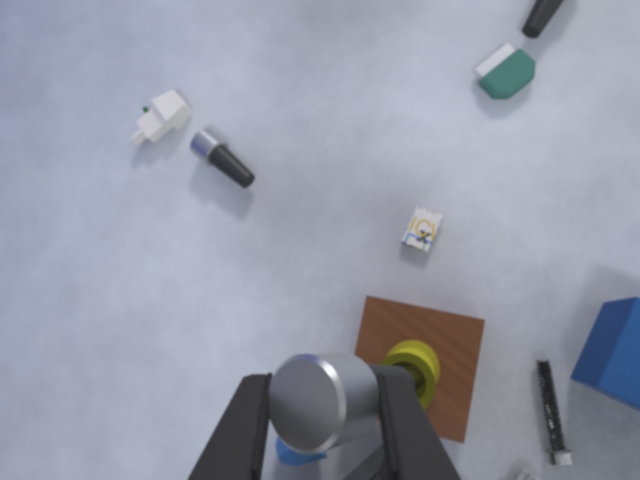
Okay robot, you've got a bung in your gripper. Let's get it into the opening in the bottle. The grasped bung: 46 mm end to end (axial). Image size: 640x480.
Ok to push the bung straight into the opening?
Not yet. Swing the bung's tail end 21° right, pivoting on its tip. Move the bung 2.3 mm toward the bottom of the picture. Then guide it straight in.

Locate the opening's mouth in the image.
(404, 383)

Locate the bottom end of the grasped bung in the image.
(397, 385)

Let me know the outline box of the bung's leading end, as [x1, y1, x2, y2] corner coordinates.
[380, 366, 415, 405]

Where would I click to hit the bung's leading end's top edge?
(396, 366)

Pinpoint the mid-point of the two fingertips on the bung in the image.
(324, 383)

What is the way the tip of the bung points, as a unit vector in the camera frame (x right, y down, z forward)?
[0.55, 0.16, 0.82]

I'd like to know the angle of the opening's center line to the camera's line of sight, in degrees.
6°

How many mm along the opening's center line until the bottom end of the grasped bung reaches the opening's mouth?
Unclear when looking along the axis: roughly 21 to 39 mm. A look from the side would help.

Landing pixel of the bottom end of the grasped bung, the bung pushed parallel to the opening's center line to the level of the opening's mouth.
(402, 376)

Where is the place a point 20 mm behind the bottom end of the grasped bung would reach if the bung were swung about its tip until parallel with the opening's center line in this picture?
(391, 394)
